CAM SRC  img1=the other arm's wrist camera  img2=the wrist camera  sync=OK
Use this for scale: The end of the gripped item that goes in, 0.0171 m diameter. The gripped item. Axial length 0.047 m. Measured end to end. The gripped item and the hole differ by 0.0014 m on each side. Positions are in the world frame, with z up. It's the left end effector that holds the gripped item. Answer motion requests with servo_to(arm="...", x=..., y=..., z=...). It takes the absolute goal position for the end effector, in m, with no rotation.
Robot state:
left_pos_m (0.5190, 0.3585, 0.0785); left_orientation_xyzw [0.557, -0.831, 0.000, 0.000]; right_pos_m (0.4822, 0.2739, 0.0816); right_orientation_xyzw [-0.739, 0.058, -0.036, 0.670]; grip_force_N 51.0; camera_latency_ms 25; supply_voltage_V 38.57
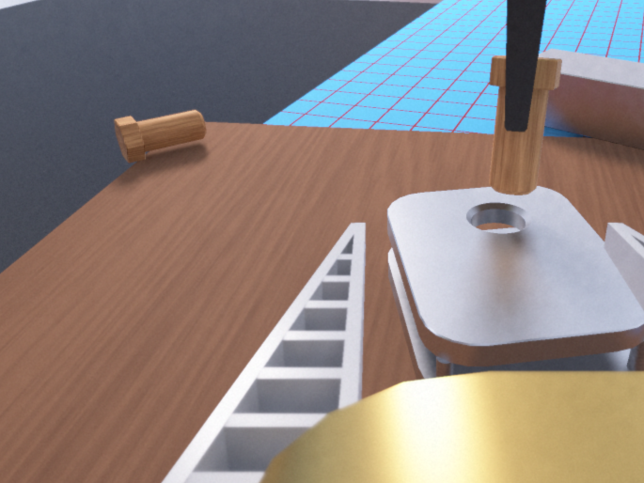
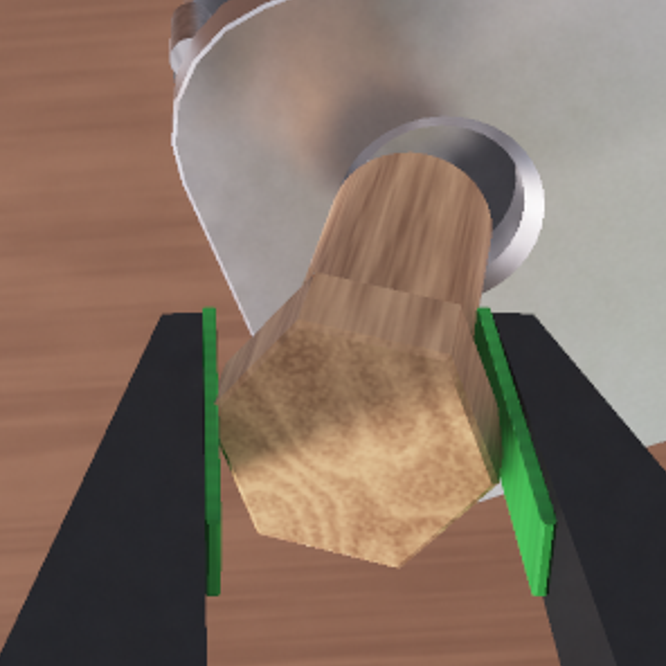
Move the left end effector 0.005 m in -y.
servo_to(arm="left", x=0.5190, y=0.3535, z=0.0785)
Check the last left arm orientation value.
[0.557, -0.831, 0.000, 0.000]
